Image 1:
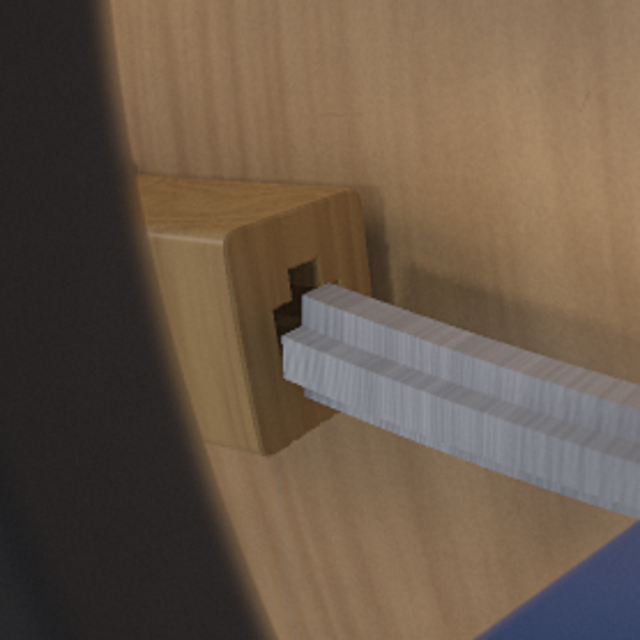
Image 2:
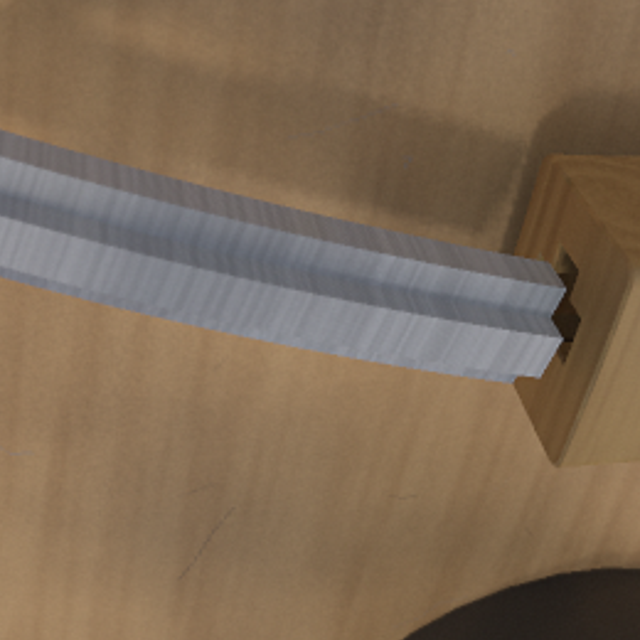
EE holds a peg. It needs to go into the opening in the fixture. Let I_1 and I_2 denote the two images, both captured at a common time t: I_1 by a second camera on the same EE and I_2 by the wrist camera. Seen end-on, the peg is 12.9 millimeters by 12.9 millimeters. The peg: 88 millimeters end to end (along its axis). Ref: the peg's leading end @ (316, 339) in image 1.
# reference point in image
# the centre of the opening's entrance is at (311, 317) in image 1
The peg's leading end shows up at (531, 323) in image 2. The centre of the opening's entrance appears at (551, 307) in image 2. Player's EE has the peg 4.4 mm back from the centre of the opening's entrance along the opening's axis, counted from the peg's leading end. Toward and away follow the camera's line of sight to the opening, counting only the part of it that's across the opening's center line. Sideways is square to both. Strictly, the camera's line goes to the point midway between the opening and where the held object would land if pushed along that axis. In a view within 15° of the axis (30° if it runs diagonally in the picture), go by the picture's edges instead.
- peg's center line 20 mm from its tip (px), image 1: (449, 390)
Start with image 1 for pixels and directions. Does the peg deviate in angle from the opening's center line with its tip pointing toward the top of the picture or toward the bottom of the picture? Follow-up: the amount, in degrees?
10.5 degrees up
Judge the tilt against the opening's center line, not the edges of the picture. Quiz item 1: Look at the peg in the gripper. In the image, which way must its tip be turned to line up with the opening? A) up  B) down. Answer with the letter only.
B
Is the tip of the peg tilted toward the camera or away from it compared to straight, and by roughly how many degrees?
Toward the camera, 3.3°
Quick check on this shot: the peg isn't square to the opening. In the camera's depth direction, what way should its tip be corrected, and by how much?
Away from the camera, 3.3°
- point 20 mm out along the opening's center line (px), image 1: (437, 333)
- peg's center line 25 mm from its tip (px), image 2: (322, 284)
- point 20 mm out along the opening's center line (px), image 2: (384, 305)
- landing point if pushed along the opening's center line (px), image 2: (567, 323)
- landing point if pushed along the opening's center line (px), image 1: (290, 336)
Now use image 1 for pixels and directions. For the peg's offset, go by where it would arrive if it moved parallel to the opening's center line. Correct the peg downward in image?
No
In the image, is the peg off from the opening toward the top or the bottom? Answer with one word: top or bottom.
bottom
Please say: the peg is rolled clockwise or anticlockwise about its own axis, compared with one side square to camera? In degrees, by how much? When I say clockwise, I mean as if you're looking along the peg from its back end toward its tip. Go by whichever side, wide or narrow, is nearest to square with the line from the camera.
31.2 degrees anticlockwise
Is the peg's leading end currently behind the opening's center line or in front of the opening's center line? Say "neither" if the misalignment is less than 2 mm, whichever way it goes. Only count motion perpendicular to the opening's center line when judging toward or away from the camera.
in front
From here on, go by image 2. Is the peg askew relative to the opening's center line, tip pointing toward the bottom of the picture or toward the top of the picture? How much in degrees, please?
8.3 degrees down
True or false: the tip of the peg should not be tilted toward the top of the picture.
False
